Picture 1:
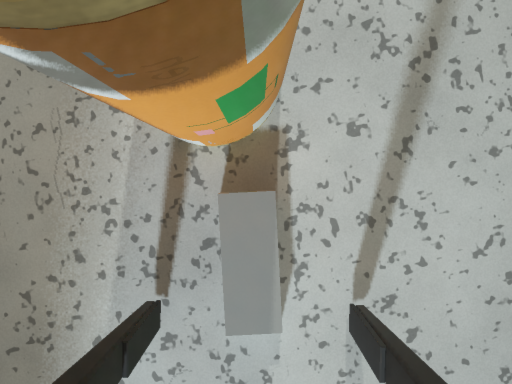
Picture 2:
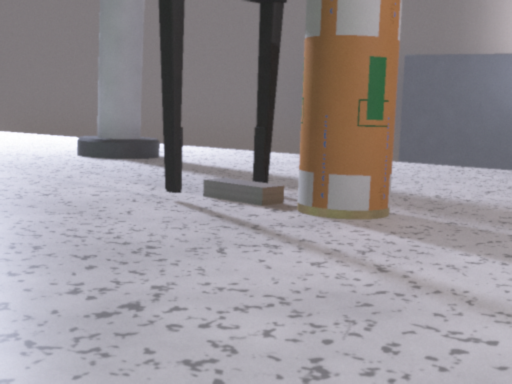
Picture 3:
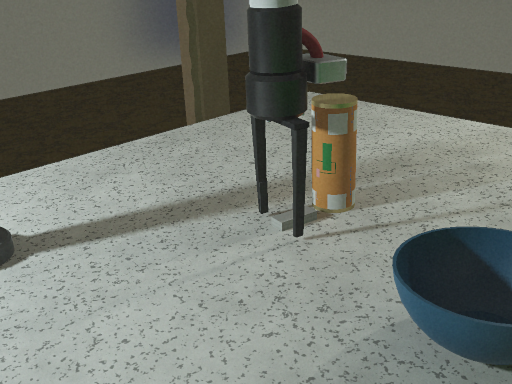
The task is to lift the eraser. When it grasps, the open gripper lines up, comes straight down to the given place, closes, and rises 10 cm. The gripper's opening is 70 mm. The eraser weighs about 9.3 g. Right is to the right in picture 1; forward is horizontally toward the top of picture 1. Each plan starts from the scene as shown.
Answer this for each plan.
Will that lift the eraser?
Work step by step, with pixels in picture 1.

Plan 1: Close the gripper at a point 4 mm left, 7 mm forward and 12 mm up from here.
Open fingertips: (140, 304) and (344, 307)
Their height above the table: 17 mm
Way in: clear.
Between the pads: nothing. They close 6 mm short of it.
Answer: No

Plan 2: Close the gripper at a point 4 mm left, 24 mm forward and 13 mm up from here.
Open fingertips: (139, 255) and (344, 257)
Their height above the table: 17 mm
Way in: clear.
Between the pads: nothing. They close 6 mm short of it.
Answer: No
